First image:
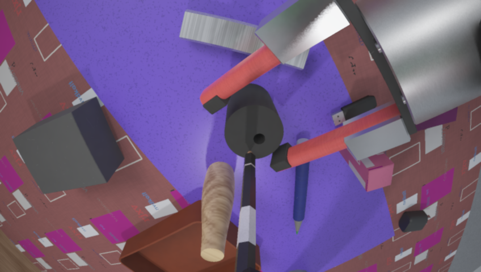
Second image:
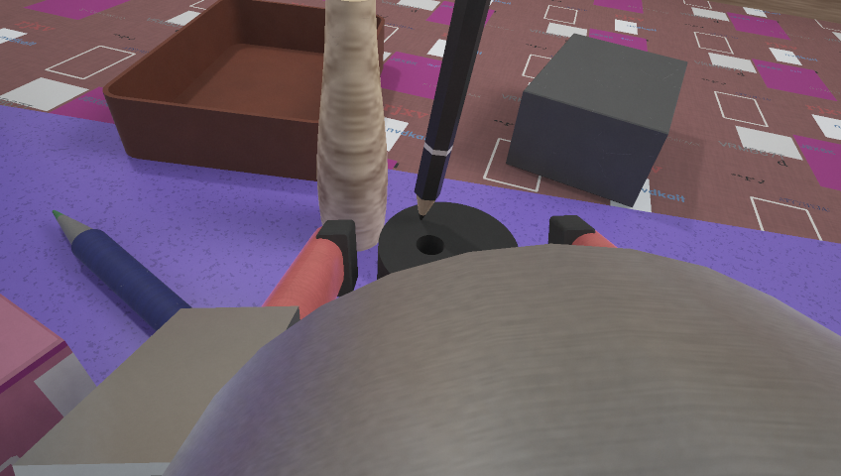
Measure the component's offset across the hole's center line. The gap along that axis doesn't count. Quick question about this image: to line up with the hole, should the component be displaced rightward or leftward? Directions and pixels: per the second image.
It should be displaced rightward.
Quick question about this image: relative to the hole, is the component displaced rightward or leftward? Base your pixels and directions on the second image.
It's displaced leftward.
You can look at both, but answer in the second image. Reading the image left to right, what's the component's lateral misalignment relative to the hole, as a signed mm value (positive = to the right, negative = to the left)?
-3.7 mm
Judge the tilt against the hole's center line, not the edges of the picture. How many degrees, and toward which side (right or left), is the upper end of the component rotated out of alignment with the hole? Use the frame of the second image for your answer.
5.4° to the right
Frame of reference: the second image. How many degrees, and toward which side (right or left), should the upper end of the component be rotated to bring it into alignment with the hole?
5.4° to the left
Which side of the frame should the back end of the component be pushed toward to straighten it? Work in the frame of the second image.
Left
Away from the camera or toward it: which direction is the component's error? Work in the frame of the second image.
Away from the camera.
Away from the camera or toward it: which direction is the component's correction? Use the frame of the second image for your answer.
Toward the camera.
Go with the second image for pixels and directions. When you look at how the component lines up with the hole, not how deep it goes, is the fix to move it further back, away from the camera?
No
